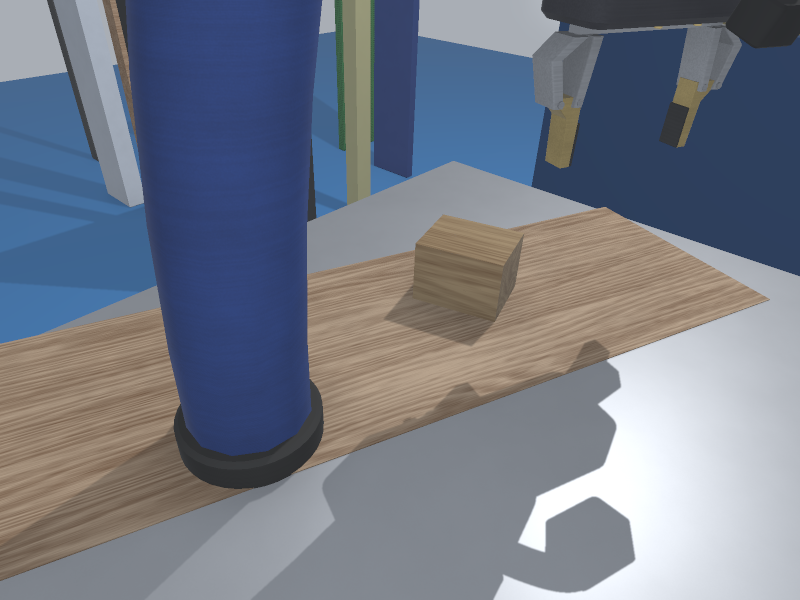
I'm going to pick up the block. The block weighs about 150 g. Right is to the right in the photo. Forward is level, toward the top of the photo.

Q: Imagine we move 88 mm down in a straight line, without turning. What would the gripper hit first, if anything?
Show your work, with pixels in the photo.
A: Path of the gripper's tip: (617, 152) to (590, 257)
Height above the table: 136 mm to 48 mm
Nothing is in the way.
Answer: Nothing
